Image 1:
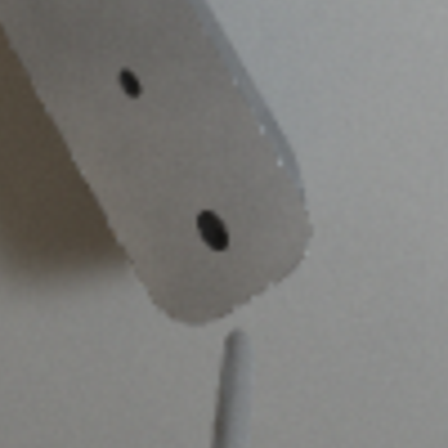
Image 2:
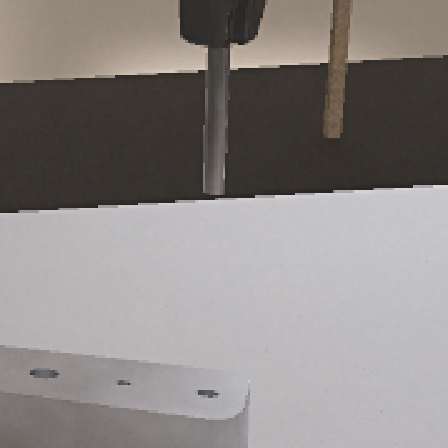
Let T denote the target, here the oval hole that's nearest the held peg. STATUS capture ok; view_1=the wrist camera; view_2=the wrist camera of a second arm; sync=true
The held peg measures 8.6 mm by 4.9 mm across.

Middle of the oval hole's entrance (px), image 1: (212, 230)
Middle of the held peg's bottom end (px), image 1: (239, 359)
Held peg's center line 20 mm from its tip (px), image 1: (232, 426)
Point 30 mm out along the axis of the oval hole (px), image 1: (211, 276)
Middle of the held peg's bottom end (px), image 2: (213, 191)
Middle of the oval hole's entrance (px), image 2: (207, 393)
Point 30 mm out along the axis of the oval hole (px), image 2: (208, 324)
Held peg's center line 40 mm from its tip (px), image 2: (217, 78)
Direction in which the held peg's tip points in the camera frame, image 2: [0.04, 0.84, 0.54]
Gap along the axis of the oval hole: 79 mm
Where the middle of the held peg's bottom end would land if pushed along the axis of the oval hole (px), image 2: (209, 386)
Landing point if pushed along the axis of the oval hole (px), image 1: (234, 215)
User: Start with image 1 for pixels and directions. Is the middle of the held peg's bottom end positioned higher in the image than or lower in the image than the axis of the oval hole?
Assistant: Higher
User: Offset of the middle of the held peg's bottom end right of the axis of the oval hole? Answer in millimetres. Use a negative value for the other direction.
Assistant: +4
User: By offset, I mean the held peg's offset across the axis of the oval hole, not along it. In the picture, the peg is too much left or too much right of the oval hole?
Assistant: Too much right
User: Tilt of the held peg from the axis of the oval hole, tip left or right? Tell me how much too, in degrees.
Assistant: Right, 3°
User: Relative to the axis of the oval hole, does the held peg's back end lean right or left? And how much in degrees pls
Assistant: Left, 3°
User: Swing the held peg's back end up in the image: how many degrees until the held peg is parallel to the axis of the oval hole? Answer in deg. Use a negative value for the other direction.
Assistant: +4
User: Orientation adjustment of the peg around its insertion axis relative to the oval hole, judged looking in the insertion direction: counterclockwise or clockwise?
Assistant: counterclockwise
